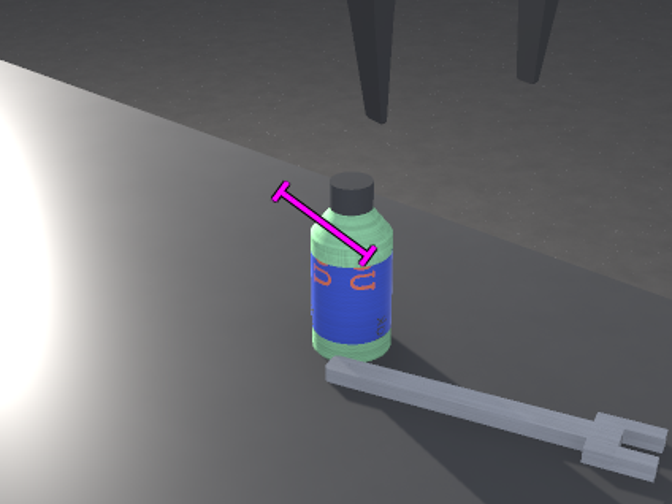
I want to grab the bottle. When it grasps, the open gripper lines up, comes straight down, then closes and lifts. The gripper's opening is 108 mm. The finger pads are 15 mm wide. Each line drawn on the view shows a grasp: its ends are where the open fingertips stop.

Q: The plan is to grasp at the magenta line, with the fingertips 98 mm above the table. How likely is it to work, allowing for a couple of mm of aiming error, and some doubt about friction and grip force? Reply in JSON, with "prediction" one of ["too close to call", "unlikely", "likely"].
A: {"prediction": "unlikely"}
